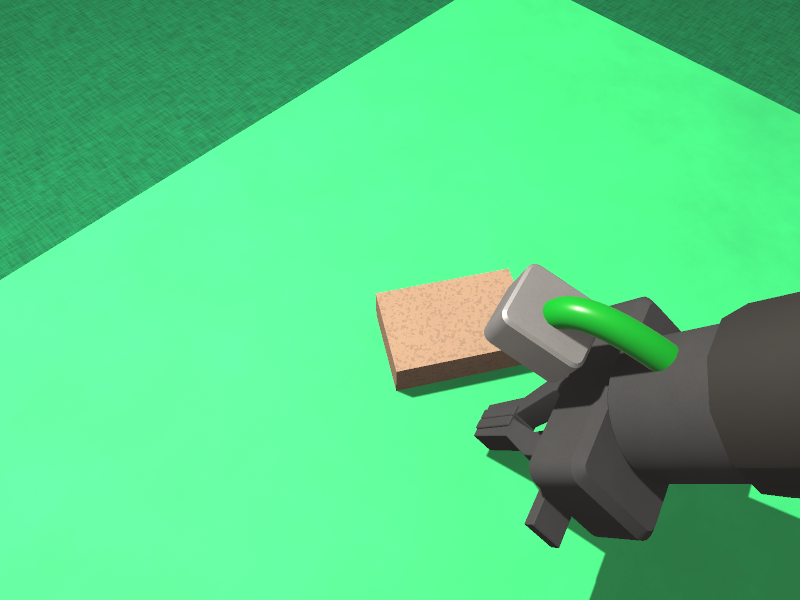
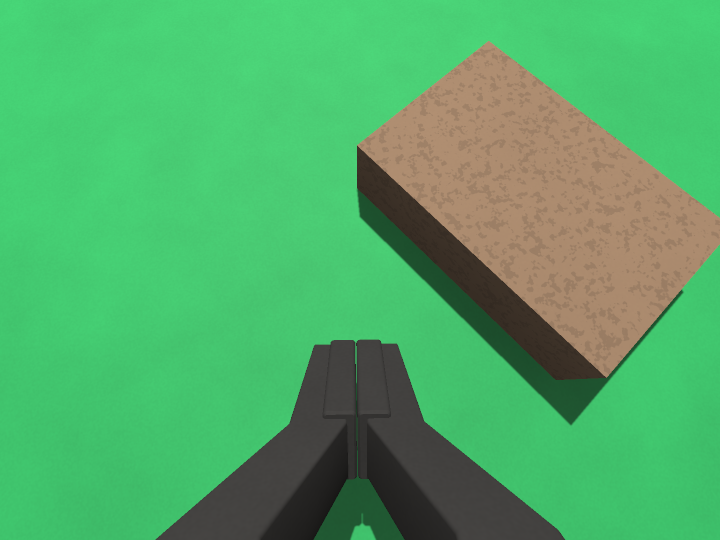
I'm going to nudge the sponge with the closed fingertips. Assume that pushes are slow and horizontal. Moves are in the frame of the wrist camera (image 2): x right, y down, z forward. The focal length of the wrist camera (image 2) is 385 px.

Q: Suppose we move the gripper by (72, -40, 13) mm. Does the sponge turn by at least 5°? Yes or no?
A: Yes

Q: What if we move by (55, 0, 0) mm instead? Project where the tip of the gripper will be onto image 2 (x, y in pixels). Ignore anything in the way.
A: (560, 367)

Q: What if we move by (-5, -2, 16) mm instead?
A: (340, 348)
